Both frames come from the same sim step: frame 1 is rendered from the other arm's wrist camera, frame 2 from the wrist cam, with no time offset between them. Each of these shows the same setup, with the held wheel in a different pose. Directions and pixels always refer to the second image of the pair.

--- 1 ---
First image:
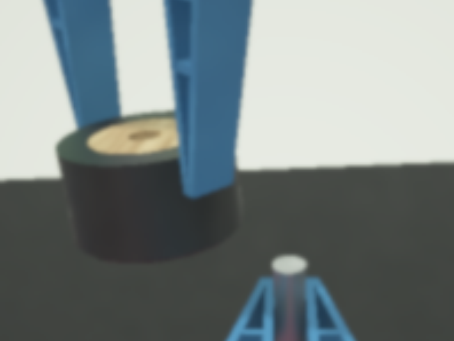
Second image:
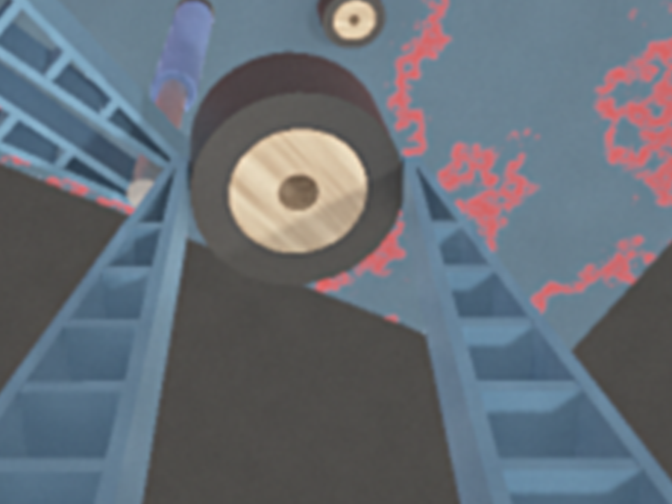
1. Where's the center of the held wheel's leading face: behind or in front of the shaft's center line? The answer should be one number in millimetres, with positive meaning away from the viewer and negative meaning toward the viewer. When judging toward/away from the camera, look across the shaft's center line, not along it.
-17.0

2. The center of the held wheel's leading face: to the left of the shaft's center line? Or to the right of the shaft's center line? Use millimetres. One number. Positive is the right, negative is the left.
25.4
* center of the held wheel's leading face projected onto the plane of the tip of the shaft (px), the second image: [286, 135]

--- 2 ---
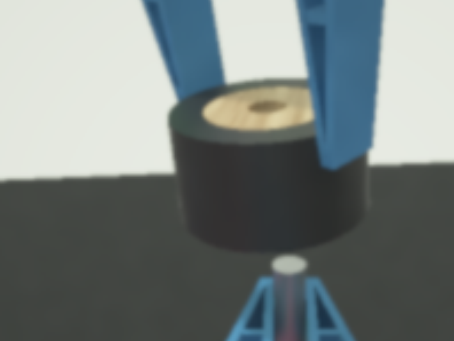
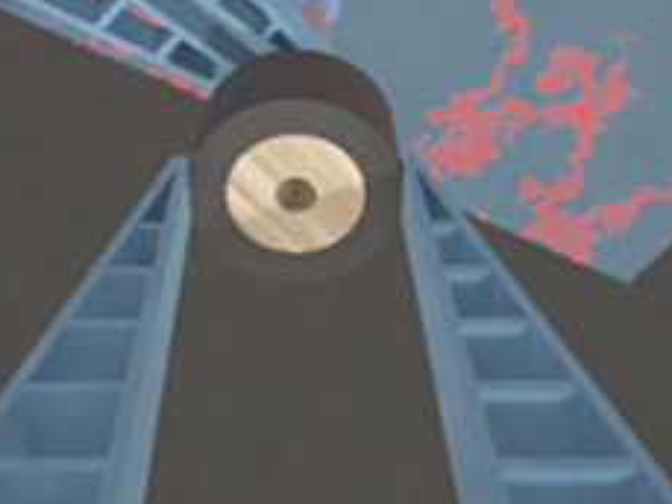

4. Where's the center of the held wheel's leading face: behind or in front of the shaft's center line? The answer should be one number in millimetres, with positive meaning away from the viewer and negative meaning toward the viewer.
-3.4

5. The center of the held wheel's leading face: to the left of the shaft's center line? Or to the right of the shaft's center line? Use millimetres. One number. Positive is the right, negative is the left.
-0.4
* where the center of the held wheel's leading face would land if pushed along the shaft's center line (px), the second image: [302, 100]

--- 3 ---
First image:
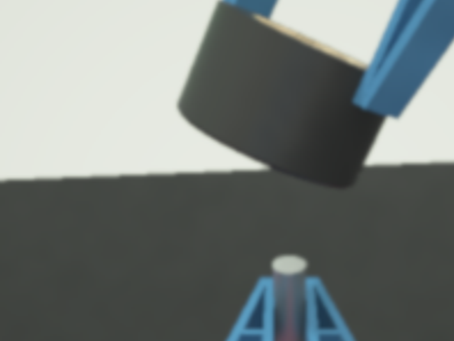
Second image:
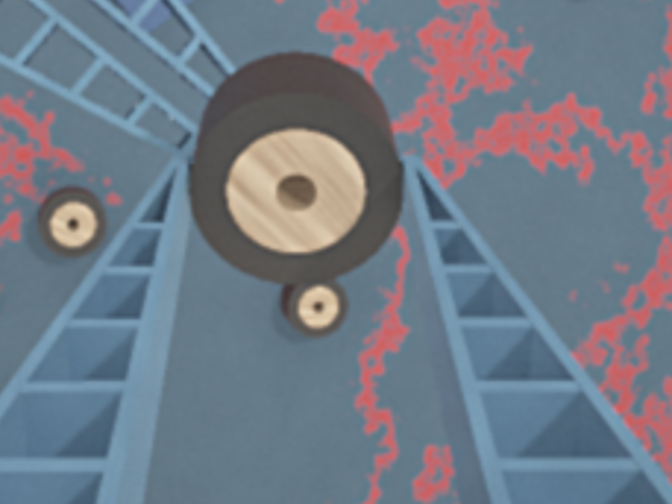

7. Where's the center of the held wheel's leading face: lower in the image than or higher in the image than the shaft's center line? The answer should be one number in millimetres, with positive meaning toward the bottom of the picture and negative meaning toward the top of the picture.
-3.9

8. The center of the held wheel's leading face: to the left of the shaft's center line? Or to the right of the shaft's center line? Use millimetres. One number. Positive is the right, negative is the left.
1.7
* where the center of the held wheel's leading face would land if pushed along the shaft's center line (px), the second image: [278, 144]

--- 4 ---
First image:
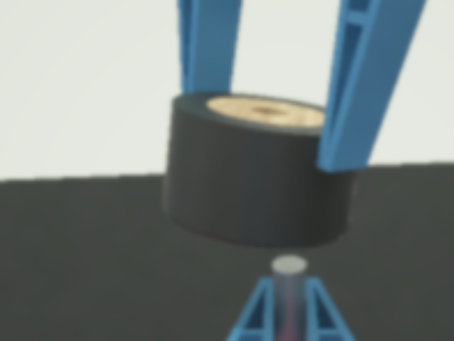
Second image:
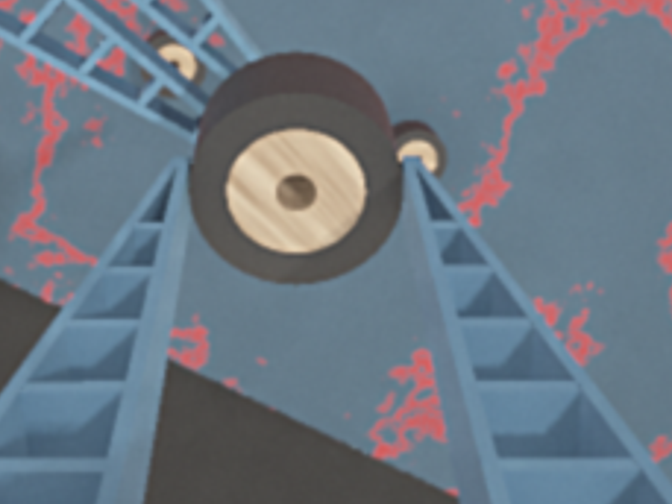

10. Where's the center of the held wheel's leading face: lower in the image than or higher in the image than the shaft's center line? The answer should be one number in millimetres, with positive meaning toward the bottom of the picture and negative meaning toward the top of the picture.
-6.2

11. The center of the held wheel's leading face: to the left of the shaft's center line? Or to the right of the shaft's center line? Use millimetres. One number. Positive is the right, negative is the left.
2.7
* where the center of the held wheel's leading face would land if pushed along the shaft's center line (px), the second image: [296, 129]

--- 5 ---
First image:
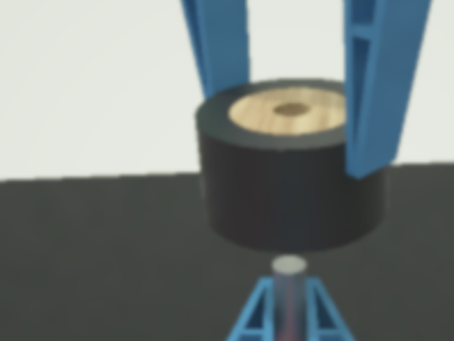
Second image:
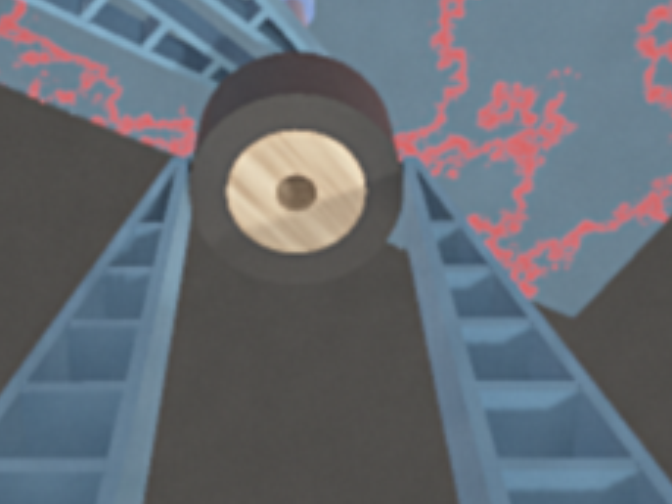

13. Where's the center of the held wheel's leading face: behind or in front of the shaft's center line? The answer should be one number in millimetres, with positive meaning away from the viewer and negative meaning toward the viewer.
1.9
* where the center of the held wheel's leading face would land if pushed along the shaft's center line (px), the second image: [294, 112]

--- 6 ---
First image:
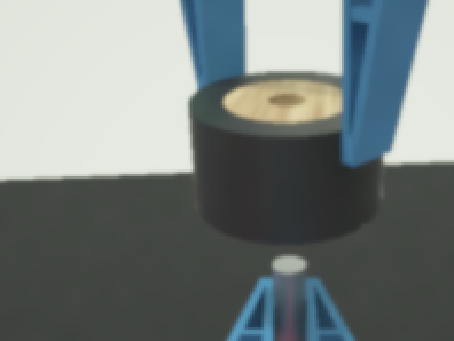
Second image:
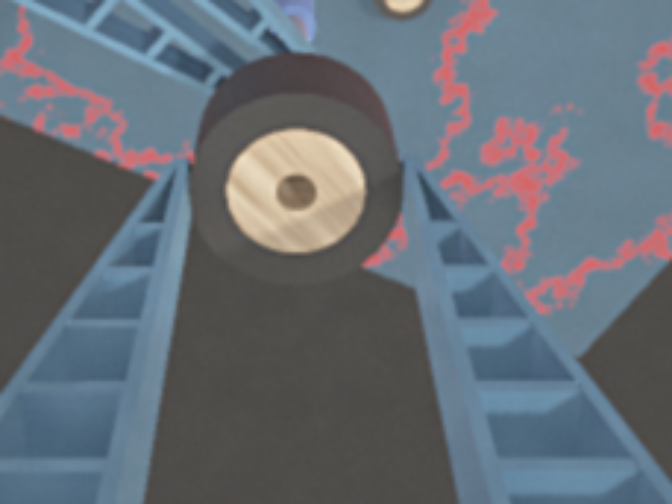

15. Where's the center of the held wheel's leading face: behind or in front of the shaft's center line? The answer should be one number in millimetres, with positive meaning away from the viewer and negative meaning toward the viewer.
0.0

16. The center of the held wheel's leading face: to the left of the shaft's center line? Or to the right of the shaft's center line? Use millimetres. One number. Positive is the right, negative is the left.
0.0
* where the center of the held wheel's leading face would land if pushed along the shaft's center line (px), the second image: [294, 111]
